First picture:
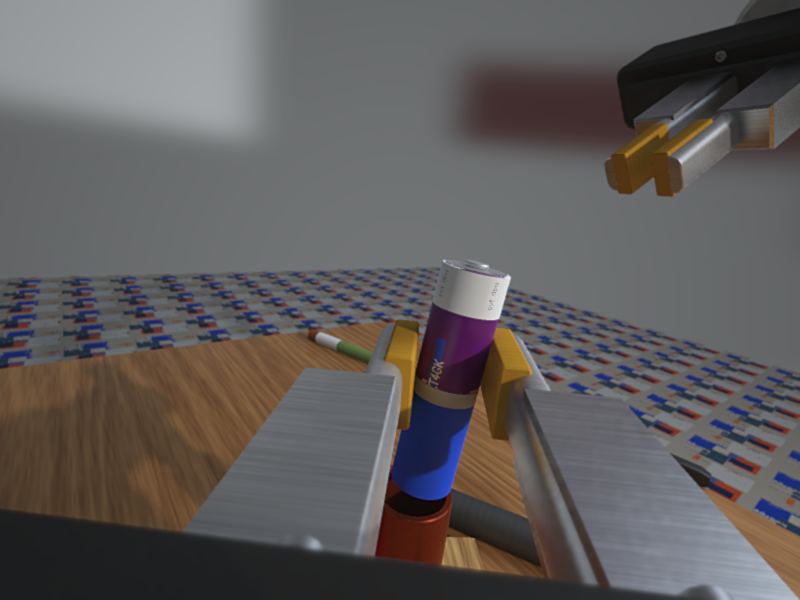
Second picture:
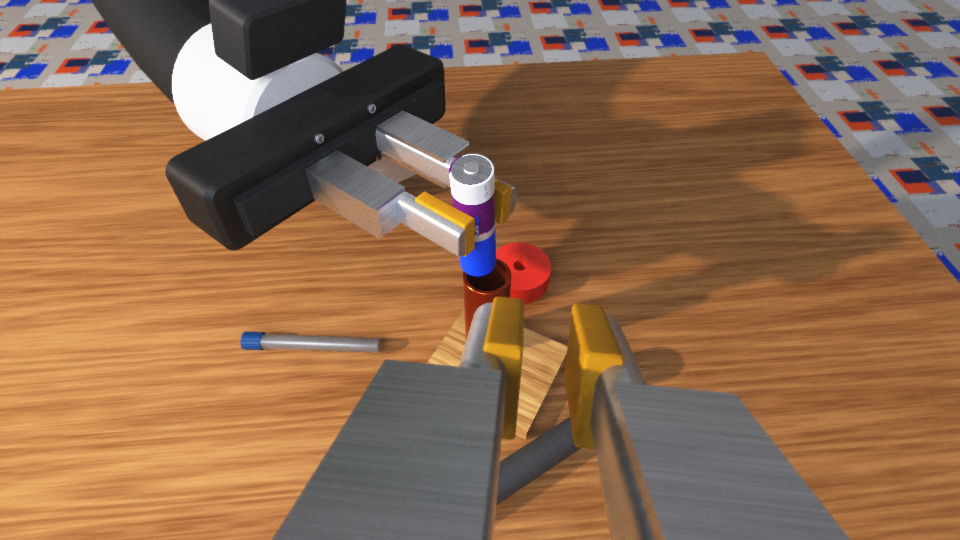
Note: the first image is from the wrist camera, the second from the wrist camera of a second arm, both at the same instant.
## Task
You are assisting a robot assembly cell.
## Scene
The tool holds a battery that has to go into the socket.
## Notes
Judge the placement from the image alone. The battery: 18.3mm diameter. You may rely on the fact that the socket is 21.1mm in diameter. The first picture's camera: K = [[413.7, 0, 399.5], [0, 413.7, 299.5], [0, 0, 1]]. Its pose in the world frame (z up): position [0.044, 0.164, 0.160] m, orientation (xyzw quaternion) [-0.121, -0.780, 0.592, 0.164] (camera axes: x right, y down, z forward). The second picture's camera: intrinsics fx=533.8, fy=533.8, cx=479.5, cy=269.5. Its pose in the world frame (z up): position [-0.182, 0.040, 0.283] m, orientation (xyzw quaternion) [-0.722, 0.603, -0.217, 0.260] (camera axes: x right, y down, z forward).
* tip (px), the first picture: (420, 478)
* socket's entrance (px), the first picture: (413, 491)
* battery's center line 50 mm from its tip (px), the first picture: (462, 321)
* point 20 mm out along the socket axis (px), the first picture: (421, 435)
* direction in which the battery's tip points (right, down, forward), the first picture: [-0.21, 0.95, 0.22]
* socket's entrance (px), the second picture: (487, 274)
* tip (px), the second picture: (478, 261)
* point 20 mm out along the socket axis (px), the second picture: (487, 248)
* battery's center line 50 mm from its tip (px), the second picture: (473, 194)
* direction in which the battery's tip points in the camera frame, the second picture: [0.04, 0.56, 0.83]
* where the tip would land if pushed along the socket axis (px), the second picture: (478, 272)
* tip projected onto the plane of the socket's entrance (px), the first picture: (417, 502)

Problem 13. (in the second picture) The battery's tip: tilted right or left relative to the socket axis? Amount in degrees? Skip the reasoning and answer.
right, 2.1°

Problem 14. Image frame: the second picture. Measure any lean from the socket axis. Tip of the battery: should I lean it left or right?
Left.

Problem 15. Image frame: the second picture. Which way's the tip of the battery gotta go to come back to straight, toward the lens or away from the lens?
Toward

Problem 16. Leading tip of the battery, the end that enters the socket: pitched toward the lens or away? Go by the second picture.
Away

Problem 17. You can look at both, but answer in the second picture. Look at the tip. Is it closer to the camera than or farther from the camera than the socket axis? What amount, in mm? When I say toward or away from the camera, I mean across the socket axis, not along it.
farther, 1.6 mm

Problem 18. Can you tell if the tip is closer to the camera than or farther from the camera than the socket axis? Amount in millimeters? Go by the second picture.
farther, 1.6 mm

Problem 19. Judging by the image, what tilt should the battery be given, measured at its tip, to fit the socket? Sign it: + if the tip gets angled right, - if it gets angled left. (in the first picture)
5.6°
